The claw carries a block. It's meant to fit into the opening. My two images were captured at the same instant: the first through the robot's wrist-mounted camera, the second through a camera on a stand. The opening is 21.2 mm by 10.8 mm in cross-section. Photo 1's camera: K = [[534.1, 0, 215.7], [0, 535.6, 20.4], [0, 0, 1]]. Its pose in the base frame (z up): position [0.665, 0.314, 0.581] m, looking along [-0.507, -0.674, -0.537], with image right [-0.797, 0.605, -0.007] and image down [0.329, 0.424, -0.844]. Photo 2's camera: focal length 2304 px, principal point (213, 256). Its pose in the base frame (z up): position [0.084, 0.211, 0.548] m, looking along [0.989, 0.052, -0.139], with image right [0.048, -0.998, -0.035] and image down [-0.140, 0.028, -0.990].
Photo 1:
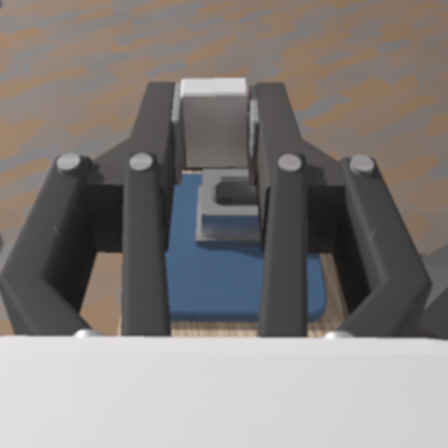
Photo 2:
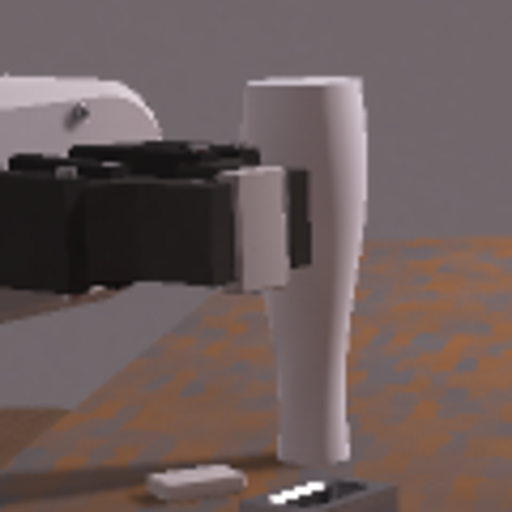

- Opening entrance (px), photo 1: (244, 190)
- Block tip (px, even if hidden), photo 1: (216, 159)
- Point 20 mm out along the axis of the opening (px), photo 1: (245, 151)
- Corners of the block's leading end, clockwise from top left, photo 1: (189, 152), (244, 151), (245, 166), (188, 167)
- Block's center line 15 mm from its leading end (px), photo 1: (215, 121)
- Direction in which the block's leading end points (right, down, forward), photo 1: [0.03, 0.82, 0.57]
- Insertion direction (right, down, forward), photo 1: [0.01, 0.84, 0.54]
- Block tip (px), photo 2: (255, 290)
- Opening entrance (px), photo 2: (319, 493)
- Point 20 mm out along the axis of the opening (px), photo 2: (316, 404)
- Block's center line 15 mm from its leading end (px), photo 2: (252, 224)
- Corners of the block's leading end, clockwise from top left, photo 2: (224, 294), (268, 285), (285, 286), (242, 295)
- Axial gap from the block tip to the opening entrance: 42.1 mm
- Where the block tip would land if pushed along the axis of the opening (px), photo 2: (261, 470)
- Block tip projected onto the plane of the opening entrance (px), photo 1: (217, 251)
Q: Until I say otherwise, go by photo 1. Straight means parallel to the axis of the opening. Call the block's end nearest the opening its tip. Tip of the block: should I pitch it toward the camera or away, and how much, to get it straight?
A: Toward, 2°
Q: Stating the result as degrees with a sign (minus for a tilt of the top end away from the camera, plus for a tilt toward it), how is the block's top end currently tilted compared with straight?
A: +2°
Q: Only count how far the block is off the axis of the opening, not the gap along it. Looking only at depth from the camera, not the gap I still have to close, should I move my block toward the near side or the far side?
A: Toward the far side.
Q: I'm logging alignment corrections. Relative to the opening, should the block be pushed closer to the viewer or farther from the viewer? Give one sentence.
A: It should be pushed farther from the viewer.
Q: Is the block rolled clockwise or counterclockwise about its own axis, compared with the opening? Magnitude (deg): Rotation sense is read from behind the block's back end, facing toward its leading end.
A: Counterclockwise, 1°
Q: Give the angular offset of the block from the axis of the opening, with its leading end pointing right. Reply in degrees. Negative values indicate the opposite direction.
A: +1
